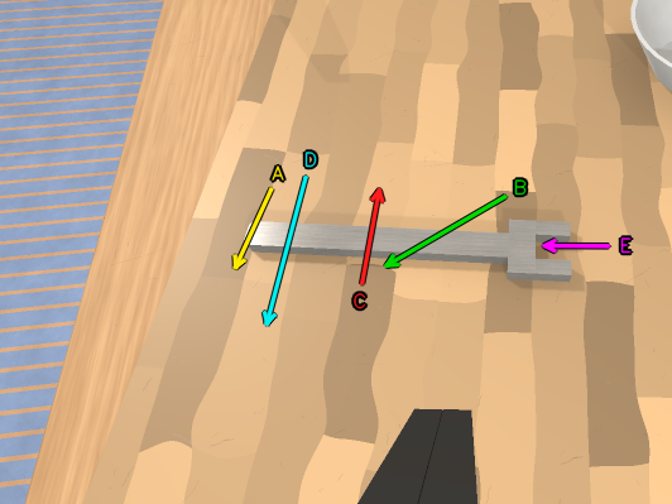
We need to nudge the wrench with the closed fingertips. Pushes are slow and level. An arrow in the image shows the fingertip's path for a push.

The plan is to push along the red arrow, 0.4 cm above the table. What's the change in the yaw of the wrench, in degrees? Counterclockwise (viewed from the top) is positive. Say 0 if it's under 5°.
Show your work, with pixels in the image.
The push goes from (362, 283) to (379, 190).
In the image, it goes mostly up.
The center of mass is at (424, 244).
The push's line passes left of the center of mass.
Pushing up, left of the center of mass, turns it clockwise.
Answer: -30
